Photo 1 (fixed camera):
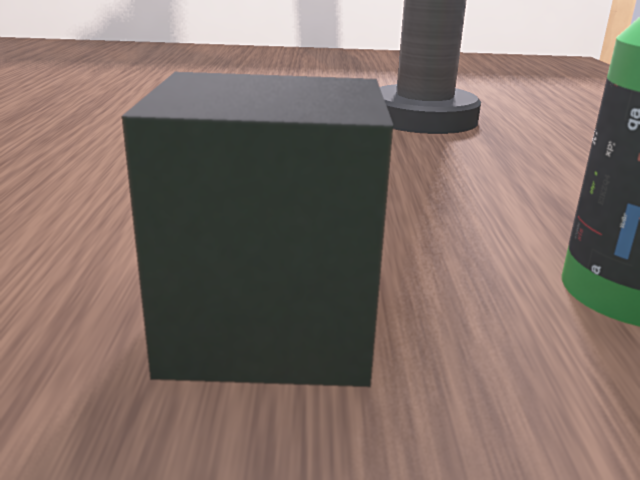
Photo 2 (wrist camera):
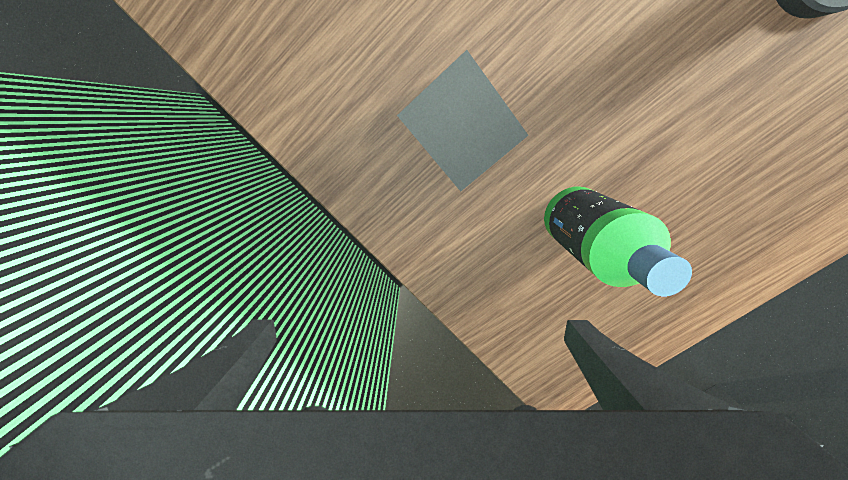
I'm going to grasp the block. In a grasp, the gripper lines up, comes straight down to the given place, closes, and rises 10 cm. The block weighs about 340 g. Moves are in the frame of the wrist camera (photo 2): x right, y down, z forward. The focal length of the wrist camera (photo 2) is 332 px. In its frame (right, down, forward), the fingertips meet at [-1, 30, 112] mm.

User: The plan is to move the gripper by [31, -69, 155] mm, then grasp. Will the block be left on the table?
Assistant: Yes.

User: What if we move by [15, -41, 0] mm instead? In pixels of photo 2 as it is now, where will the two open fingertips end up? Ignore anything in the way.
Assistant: [318, 206] and [608, 207]

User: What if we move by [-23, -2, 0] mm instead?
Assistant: [205, 323] and [496, 324]

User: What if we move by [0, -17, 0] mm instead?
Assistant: [275, 279] and [565, 280]

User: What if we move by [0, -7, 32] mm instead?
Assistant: [308, 292] and [534, 292]

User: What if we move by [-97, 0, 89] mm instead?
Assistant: [181, 289] and [343, 290]

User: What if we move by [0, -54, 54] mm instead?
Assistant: [323, 191] and [519, 192]

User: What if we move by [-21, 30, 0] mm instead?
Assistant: [211, 417] and [502, 417]

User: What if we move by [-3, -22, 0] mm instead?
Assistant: [265, 265] and [556, 266]
